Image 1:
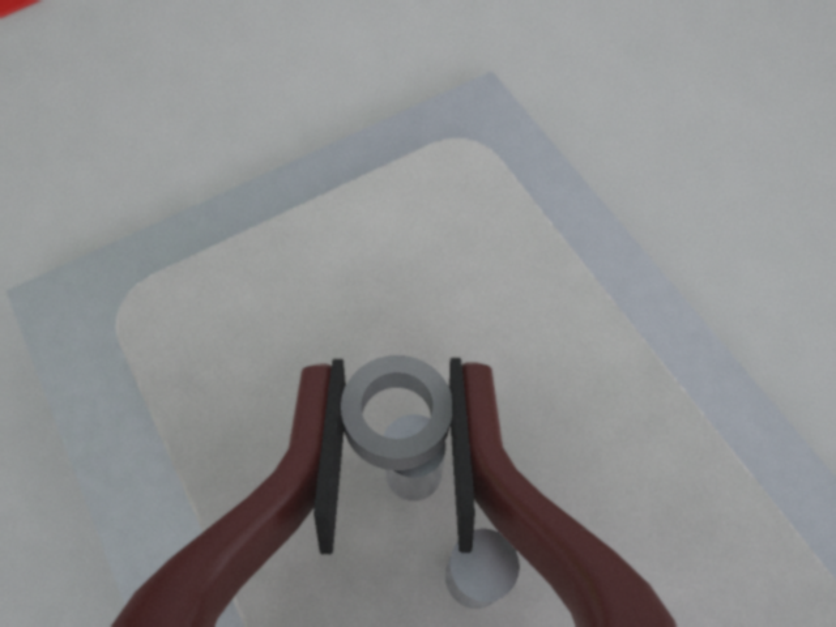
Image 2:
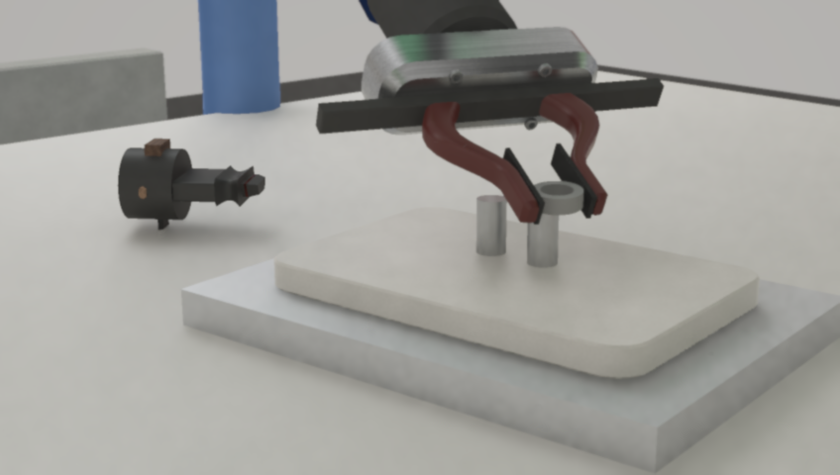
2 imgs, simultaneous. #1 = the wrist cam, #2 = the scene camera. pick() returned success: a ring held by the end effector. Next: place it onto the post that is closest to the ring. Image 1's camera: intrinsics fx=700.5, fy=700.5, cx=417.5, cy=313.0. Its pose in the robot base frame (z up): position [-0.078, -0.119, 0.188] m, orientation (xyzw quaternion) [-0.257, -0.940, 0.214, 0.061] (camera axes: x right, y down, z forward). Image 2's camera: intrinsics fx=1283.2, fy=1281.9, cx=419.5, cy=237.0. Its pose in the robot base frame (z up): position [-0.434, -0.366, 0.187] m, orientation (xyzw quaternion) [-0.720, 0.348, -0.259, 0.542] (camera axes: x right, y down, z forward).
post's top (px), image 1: (413, 445)
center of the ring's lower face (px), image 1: (396, 419)
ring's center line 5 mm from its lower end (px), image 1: (397, 406)
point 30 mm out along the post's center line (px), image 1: (413, 379)
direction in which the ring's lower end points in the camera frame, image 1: [-0.04, 0.52, 0.85]
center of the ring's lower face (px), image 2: (556, 206)
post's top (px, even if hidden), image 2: (543, 208)
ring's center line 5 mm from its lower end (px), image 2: (556, 191)
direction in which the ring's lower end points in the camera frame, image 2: [0.00, 0.93, 0.38]
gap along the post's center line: 1.3 mm
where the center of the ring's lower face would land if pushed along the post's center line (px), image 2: (556, 210)
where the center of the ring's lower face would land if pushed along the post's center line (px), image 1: (396, 421)
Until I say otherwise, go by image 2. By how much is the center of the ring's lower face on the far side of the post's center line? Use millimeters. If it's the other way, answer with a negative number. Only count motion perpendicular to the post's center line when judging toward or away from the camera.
-2.2
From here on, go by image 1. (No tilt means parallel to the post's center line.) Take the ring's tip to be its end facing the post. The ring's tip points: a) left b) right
a
